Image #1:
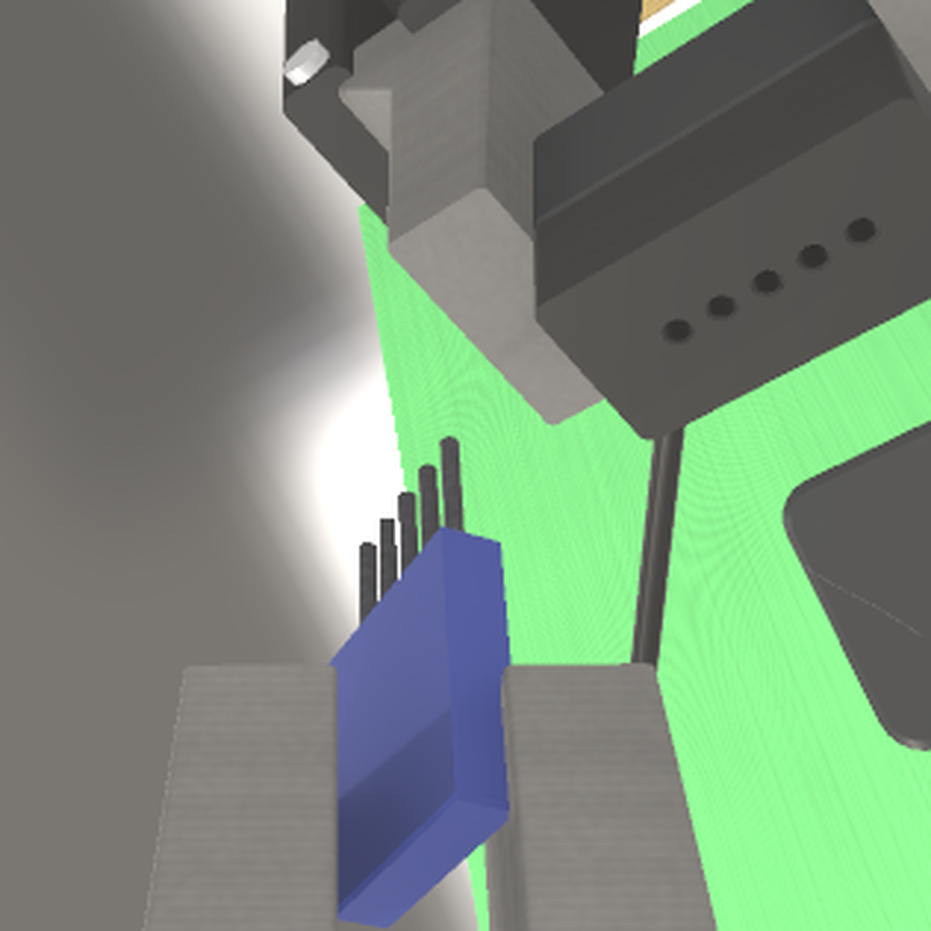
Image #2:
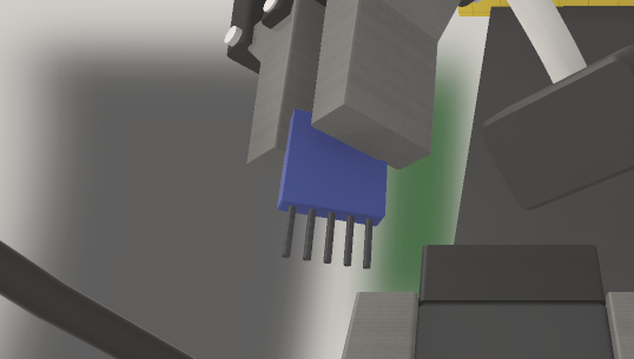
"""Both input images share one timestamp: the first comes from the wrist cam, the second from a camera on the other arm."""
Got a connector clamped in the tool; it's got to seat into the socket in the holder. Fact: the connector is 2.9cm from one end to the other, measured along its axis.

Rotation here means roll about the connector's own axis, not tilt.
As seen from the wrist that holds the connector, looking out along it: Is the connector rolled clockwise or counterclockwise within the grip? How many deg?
clockwise, 23.9°
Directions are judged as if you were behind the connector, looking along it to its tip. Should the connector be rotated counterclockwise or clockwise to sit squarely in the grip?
counterclockwise
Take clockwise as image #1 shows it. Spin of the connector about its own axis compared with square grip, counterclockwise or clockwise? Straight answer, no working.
clockwise
